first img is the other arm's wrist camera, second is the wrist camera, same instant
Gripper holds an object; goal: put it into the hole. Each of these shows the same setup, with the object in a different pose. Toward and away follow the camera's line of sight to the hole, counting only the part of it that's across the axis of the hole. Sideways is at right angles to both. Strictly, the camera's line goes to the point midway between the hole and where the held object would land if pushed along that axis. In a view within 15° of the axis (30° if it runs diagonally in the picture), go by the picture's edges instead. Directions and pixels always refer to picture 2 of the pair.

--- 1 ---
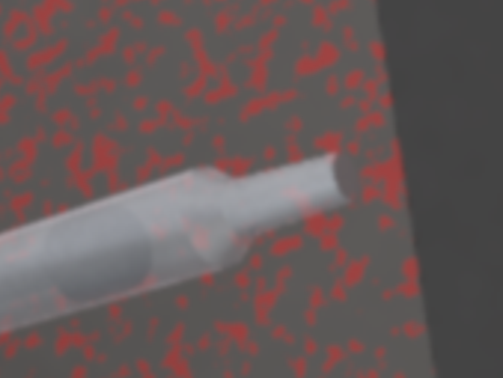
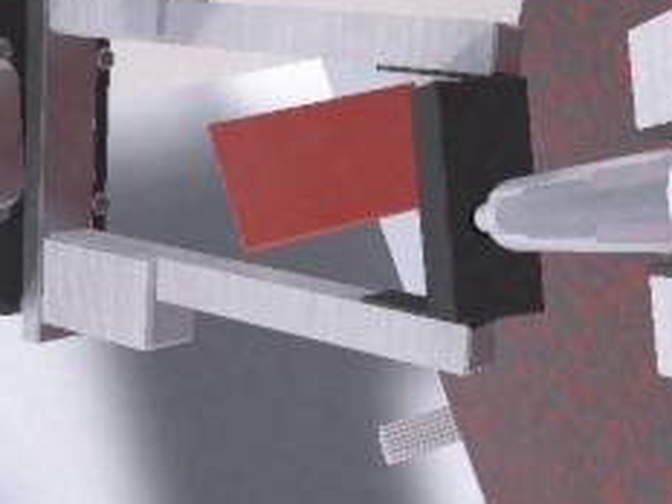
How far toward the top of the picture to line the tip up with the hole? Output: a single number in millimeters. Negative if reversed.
0

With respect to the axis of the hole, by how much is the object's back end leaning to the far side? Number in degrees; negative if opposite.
-1

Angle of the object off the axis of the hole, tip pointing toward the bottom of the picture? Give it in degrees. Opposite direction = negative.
+2
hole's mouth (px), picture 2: [486, 218]
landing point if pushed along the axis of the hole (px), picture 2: [473, 216]

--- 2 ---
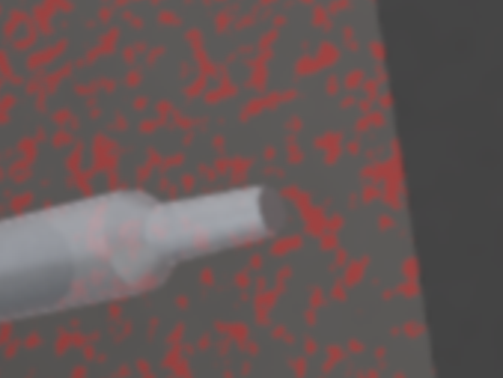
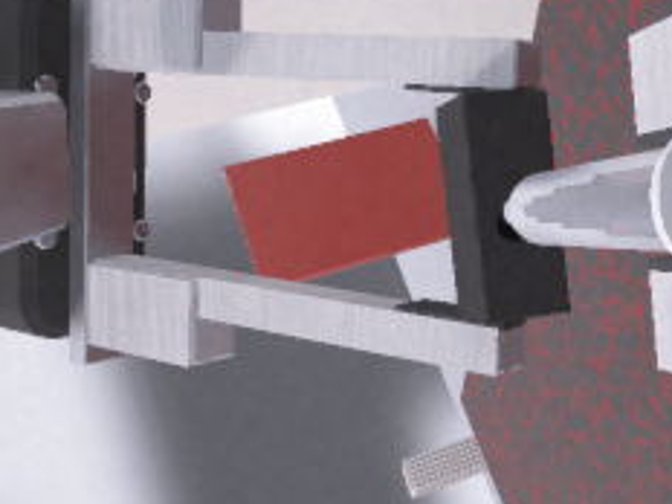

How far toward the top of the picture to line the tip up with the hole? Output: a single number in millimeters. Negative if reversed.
-2

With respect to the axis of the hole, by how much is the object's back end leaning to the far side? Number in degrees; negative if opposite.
-4

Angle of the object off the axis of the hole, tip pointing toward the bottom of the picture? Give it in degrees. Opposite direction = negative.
-1
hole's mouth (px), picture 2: [513, 223]
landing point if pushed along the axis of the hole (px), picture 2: [489, 213]

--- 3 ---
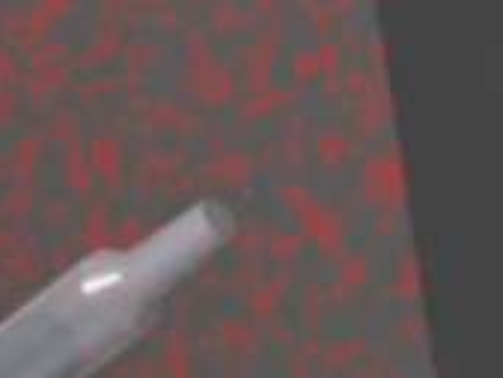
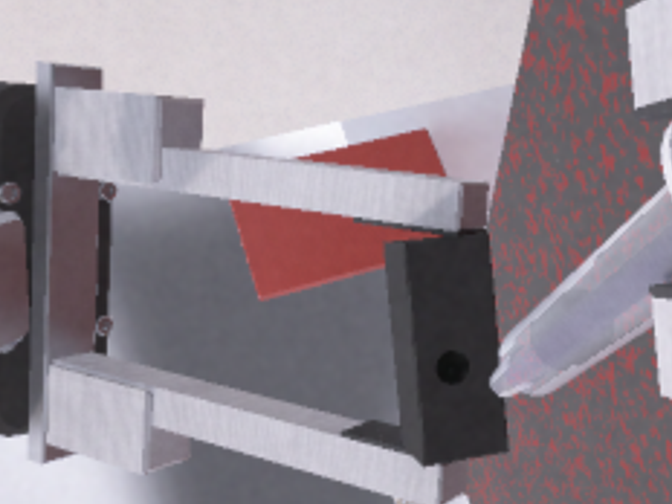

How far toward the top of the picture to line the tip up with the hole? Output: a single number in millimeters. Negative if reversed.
-1

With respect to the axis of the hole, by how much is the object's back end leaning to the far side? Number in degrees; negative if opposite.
-10

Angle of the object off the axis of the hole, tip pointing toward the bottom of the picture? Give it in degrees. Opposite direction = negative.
+17
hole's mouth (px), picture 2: [452, 367]
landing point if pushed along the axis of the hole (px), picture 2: [460, 363]

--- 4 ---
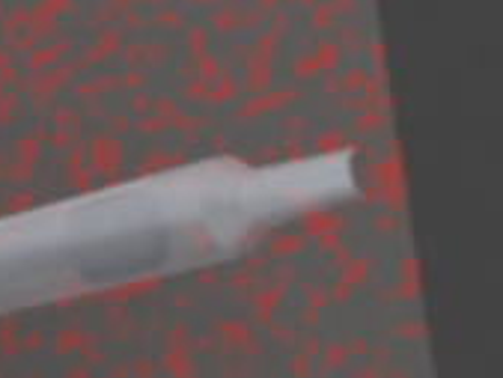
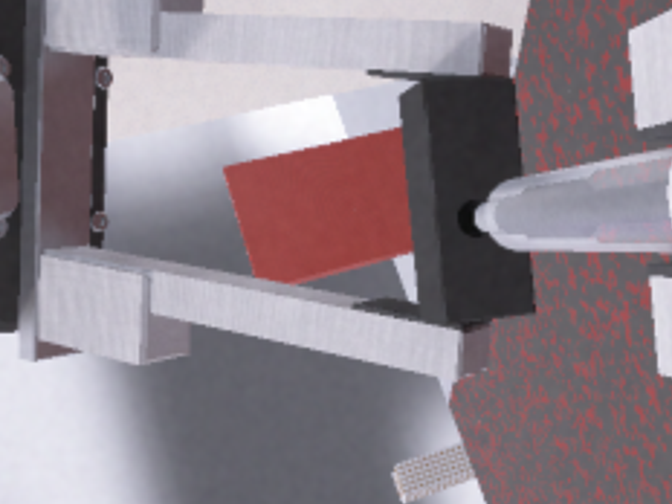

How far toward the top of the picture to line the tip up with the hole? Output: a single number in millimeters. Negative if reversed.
0

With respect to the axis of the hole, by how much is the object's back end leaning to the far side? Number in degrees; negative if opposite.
0

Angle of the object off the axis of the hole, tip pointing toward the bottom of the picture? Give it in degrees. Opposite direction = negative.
0
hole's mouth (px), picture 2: [475, 218]
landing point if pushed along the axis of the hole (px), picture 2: [475, 218]

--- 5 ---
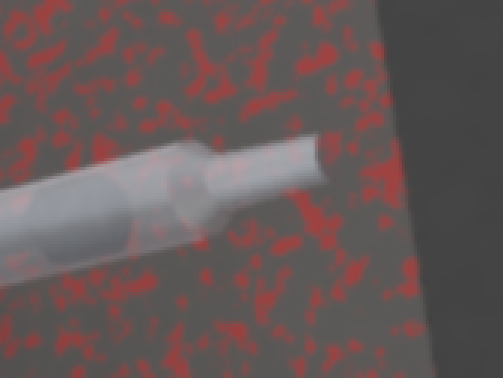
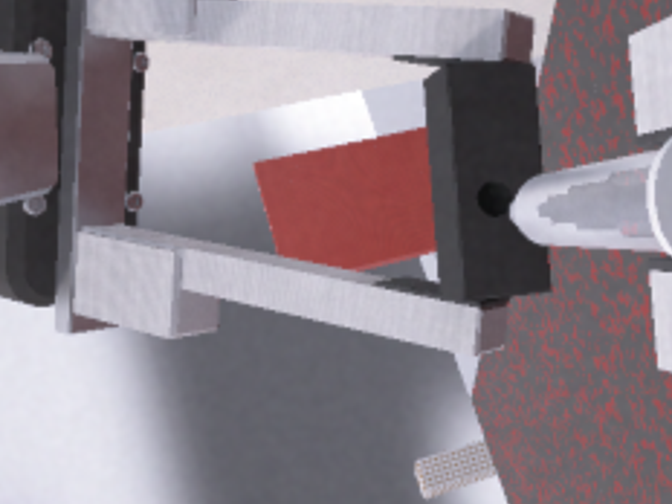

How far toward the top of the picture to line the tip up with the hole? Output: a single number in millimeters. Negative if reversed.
+3

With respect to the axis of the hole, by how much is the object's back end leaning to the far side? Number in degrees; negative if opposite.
-3

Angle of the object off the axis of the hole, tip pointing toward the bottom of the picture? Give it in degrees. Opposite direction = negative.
0
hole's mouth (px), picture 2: [494, 198]
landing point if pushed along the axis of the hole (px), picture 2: [502, 213]
